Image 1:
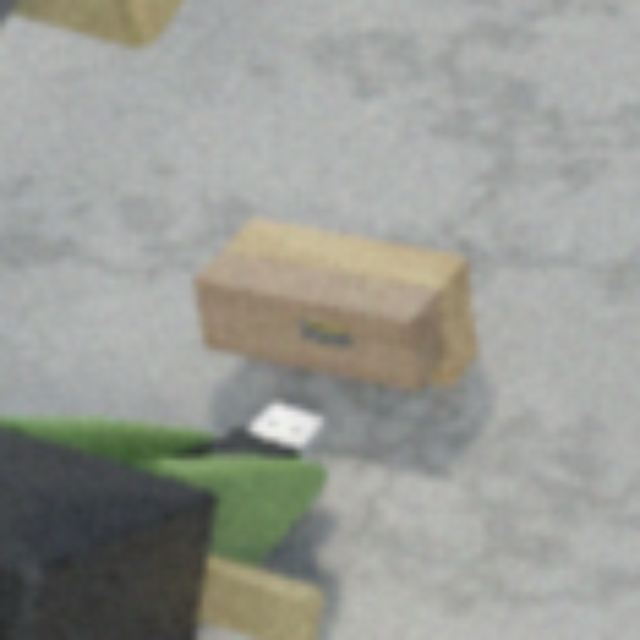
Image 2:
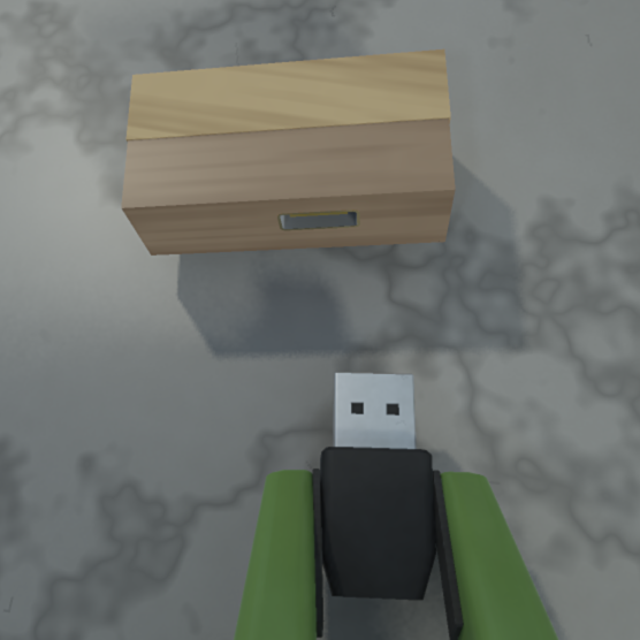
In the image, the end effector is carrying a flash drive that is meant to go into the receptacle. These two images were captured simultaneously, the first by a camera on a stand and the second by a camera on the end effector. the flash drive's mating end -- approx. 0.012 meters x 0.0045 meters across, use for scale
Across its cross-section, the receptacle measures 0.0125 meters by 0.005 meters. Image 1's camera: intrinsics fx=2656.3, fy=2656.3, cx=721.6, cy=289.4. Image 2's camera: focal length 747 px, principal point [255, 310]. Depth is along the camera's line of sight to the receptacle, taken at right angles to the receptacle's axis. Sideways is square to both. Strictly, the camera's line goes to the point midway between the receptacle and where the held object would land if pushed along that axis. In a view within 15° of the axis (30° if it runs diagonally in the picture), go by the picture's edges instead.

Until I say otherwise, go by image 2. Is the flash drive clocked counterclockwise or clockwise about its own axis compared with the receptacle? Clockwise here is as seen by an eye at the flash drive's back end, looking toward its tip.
clockwise
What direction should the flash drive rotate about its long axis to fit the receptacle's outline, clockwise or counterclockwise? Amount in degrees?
6° counterclockwise
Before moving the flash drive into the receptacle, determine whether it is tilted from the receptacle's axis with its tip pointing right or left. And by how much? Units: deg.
1° right
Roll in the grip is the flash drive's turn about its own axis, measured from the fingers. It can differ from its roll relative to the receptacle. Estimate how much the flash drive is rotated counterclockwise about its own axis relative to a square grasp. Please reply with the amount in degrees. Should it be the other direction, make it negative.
0
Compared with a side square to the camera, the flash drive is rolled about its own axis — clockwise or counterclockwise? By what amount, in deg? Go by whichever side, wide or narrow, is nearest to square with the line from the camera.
6° clockwise
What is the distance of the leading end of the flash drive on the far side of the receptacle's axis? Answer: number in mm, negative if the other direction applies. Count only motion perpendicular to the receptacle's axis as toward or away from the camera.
3
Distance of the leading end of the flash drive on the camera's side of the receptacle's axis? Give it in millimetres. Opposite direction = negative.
-3
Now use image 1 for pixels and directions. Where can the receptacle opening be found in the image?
[325, 334]
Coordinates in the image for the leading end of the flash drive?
[299, 420]
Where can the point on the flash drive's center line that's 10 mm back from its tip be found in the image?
[274, 447]
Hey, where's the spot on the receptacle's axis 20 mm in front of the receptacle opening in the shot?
[278, 384]
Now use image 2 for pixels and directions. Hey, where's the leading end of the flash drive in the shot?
[372, 376]
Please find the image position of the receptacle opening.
[318, 220]
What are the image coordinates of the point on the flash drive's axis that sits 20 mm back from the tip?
[375, 508]
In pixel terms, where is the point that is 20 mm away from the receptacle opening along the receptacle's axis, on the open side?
[320, 333]
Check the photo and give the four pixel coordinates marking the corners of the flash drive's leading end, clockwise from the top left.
[334, 371], [414, 373], [409, 381], [333, 379]
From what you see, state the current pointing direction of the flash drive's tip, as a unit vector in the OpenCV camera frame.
[0.04, -0.93, 0.36]
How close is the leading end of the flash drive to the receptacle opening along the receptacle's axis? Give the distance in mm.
26 mm
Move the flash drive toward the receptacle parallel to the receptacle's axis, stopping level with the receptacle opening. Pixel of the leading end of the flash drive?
[367, 227]
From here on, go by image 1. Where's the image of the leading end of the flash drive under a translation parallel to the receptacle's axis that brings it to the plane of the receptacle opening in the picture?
[360, 353]
